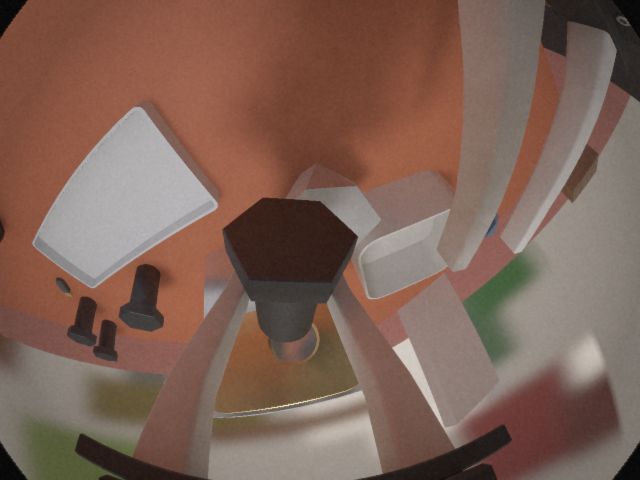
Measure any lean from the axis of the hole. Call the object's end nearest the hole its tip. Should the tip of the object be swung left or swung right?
It should be swung right.
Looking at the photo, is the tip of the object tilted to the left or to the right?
To the left.
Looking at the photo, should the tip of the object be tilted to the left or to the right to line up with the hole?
To the right.
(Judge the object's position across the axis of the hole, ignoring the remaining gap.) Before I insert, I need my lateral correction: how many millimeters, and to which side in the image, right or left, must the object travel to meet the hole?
1.9 mm, left
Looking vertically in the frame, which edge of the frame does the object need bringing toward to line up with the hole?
The bottom edge
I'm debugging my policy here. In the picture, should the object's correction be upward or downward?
Downward
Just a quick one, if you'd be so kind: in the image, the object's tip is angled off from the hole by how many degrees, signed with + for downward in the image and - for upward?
+9°
